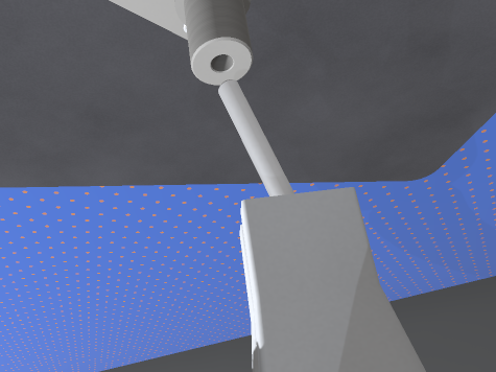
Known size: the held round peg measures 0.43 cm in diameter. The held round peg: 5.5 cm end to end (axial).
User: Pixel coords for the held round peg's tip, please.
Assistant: (226, 84)
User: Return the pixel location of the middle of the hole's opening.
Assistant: (222, 63)
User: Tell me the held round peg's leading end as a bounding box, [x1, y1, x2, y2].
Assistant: [220, 79, 233, 89]
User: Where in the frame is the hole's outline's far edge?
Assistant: (223, 72)
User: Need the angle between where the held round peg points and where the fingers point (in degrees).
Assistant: 16.0 deg
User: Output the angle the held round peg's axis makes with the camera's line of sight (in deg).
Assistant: 55.1 deg
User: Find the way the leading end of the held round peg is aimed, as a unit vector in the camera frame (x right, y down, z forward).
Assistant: [-0.38, -0.88, 0.29]
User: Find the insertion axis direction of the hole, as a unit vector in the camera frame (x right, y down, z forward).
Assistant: [-0.11, -0.93, 0.36]
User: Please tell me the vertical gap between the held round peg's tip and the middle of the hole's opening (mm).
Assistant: 8 mm
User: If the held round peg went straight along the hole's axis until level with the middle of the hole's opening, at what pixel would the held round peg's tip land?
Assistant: (222, 54)
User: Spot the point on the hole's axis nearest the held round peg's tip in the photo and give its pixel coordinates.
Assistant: (226, 93)
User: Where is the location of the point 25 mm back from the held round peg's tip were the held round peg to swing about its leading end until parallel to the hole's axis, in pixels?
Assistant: (242, 191)
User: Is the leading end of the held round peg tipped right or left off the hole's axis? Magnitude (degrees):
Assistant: left, 15.6 deg
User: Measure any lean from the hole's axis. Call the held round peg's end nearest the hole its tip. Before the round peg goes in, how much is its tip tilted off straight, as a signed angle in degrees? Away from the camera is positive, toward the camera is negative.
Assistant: -5.0°
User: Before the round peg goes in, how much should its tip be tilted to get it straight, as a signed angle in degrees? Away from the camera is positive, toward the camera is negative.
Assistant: +5.0°
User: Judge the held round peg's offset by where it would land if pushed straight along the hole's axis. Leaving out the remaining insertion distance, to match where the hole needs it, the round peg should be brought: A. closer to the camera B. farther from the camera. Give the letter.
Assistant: B
